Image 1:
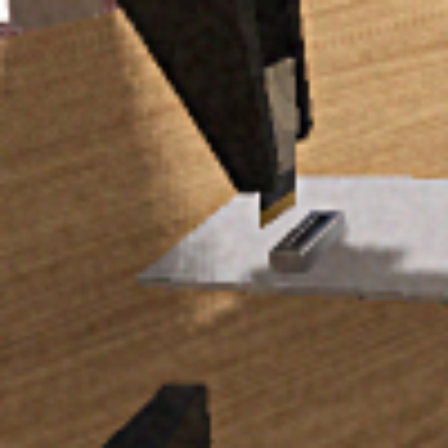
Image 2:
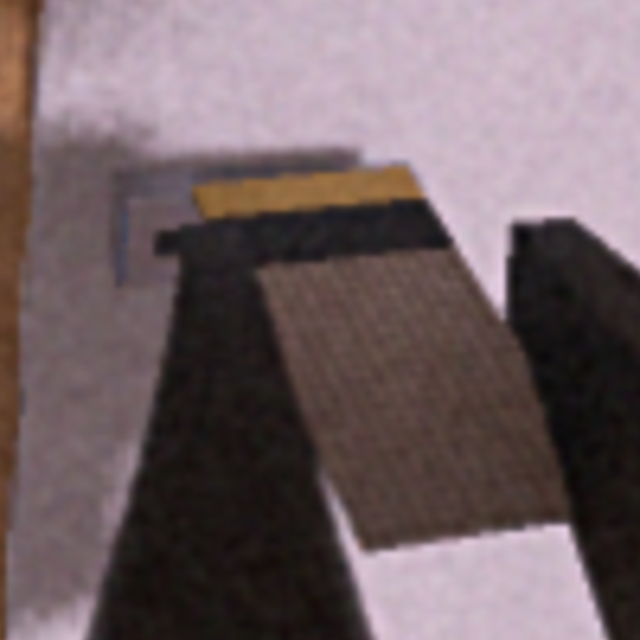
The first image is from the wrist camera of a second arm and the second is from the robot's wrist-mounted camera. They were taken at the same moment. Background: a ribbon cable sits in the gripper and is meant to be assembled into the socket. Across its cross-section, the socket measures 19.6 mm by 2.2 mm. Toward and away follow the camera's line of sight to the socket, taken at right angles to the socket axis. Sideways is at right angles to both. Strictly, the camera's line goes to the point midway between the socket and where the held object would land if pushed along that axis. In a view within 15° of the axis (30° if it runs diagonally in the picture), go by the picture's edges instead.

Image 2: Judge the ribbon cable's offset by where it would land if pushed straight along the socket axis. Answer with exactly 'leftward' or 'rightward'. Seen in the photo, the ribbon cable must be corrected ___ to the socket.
leftward
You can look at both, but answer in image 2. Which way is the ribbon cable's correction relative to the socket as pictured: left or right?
Left
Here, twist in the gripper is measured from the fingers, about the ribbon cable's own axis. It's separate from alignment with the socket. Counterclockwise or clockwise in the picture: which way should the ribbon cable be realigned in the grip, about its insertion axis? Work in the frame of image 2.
counterclockwise
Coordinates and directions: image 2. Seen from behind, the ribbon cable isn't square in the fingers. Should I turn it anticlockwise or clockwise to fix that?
anticlockwise
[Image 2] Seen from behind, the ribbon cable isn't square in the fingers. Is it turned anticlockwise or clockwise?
clockwise
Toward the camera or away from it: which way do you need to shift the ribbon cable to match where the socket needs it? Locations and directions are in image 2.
Away
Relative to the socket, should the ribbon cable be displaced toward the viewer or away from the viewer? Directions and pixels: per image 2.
Away from the viewer
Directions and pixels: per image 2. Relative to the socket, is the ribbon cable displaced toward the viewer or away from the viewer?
Toward the viewer
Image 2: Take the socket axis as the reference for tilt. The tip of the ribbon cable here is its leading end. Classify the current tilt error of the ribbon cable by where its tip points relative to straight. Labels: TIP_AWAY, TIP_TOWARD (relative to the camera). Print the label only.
TIP_TOWARD
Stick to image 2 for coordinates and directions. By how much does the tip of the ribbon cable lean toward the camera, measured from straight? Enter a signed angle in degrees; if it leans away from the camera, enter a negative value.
9°
